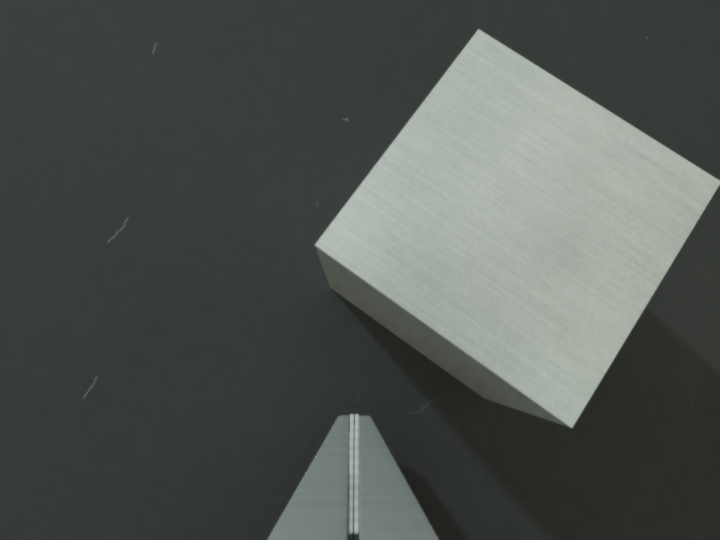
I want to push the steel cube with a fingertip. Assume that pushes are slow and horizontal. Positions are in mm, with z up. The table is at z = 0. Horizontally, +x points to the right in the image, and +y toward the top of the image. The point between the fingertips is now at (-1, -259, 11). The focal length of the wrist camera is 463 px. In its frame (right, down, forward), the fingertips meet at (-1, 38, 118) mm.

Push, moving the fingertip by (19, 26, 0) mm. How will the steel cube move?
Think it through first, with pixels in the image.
The push goes from (354, 420) to (425, 317).
In the image, it goes mostly up.
The center of mass is at (481, 246). Projected to the push's height, it's at (466, 259).
The push's line passes through the center of mass.
Pushing up, through the center of mass, slides it with almost no turn.
Answer: It slides along with almost no turn.
